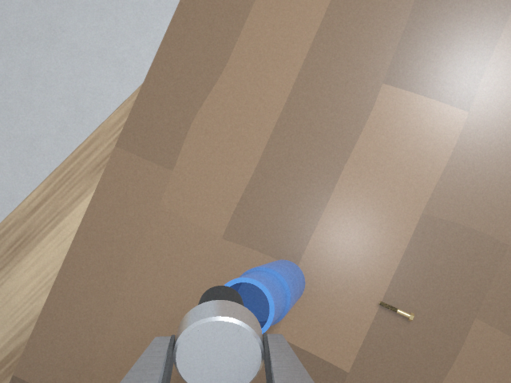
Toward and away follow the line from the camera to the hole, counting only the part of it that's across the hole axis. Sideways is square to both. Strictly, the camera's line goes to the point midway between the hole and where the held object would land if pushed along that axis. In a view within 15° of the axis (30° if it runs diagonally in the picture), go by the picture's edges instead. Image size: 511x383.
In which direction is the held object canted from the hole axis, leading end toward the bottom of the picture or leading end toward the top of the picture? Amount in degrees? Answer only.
up, 26 deg
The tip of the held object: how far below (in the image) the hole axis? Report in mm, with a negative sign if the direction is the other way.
-6.2
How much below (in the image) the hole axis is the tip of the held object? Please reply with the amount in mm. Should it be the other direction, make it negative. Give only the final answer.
-6.2
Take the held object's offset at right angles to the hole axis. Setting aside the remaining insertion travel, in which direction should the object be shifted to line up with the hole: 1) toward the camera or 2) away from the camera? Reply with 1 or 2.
1
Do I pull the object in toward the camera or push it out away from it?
Pull it in toward the camera, 4.6 mm.
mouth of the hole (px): (243, 308)
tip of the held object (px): (221, 305)
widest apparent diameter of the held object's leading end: 44 px
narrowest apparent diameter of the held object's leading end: 39 px
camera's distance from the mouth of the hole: 21.3 cm
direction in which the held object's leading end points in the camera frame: [-0.05, -0.29, 0.96]
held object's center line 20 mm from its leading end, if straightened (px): (207, 312)
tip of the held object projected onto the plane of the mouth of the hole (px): (228, 301)
